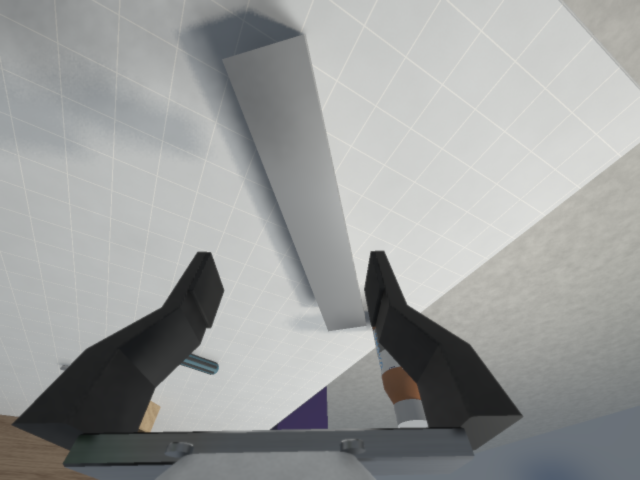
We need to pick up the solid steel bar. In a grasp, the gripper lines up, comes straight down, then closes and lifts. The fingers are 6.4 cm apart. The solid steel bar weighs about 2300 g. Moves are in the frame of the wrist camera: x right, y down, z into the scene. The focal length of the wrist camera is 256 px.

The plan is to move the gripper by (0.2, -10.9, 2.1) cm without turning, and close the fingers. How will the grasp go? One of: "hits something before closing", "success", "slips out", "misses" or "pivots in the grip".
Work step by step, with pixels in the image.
Open fingertips: (238, 54) and (363, 54)
Their height above the table: 1.7 cm
Way in: a finger hits the solid steel bar at (234, 84).
Answer: hits something before closing
